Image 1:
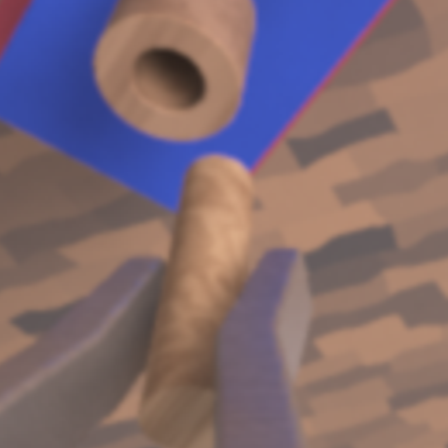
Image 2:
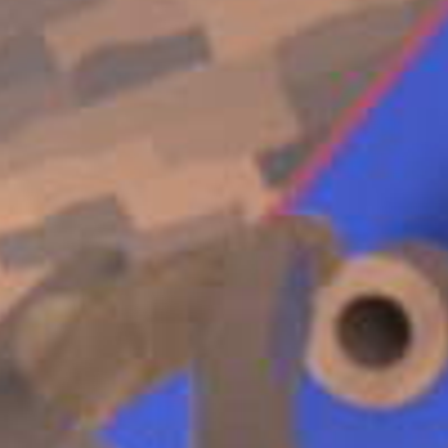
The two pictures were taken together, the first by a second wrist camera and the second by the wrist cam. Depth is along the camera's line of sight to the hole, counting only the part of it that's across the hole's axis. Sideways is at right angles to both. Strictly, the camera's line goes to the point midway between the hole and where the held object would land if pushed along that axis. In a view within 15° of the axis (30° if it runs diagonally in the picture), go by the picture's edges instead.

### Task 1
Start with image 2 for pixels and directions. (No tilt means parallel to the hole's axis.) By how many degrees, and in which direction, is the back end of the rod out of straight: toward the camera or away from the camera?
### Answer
6°, away from the camera

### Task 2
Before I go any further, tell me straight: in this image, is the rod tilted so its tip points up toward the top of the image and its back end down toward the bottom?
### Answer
Yes

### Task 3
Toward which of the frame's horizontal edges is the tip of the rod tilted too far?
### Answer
Toward the top edge

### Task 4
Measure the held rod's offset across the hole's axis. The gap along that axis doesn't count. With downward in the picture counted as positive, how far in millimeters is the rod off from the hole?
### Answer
-16.3 mm
